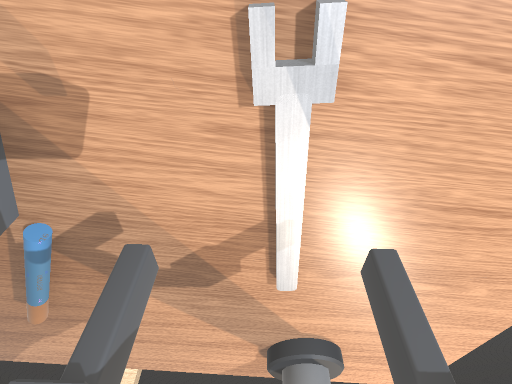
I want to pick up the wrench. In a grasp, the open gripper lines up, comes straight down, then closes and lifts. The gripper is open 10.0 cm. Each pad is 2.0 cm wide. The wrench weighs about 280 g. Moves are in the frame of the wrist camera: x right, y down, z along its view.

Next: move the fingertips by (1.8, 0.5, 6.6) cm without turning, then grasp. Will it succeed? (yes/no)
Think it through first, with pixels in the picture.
Open fingertips: (213, 242) and (353, 245)
Their height above the table: 0.5 cm
Way in: clear.
The fingers overlap it by 0.5 cm from their tips.
Width at the pads: 1.6 cm
Once gripped, the pads press on it head-on.
Weight: about 280 g
Center of mass: (289, 185), 5.4 cm horizontally from the middle of where it's gripped
The pads can hold that.
Answer: yes

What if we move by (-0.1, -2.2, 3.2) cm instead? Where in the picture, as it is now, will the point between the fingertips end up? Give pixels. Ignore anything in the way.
(256, 208)

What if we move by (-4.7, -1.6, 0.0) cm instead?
(161, 225)
